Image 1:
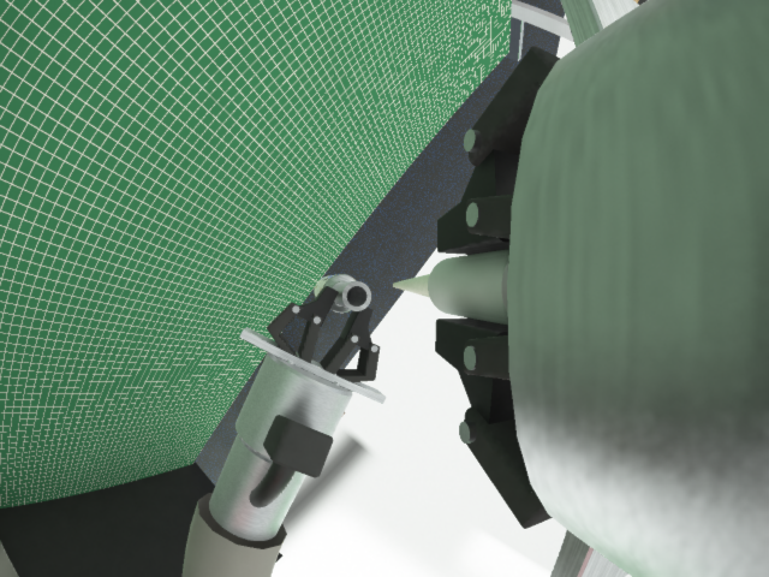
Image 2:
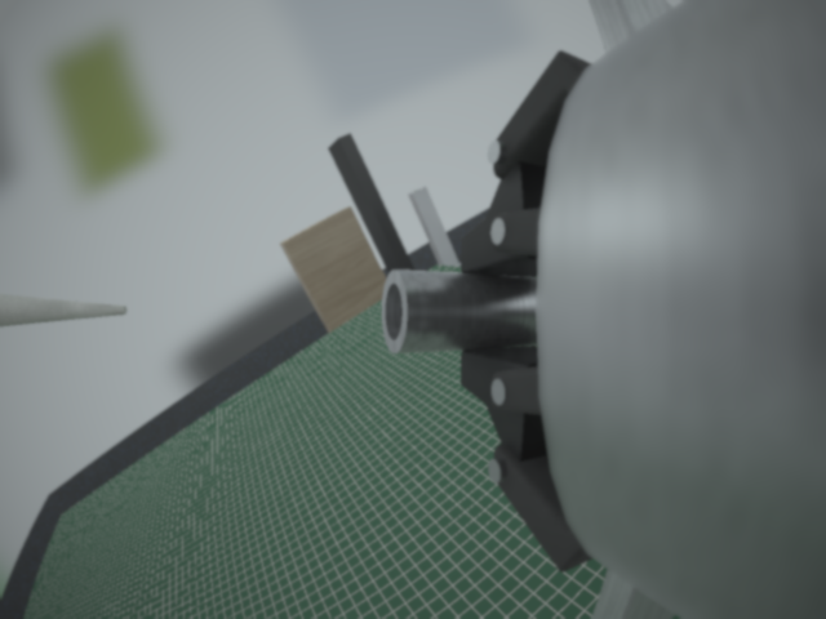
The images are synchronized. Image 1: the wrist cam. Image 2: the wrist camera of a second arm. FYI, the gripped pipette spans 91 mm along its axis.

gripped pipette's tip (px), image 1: [394, 285]
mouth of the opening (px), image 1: [356, 296]
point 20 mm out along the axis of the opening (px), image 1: [364, 297]
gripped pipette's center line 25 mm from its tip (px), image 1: [415, 285]
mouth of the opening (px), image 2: [393, 311]
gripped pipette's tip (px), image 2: [125, 310]
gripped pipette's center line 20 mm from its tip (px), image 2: [60, 310]
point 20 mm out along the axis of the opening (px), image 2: [300, 311]
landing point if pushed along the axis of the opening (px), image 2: [382, 310]
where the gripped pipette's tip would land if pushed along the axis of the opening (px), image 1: [363, 284]
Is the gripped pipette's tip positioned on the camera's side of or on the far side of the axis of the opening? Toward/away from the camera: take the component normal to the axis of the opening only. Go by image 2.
far side
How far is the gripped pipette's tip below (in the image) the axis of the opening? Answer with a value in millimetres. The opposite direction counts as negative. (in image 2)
-0.3
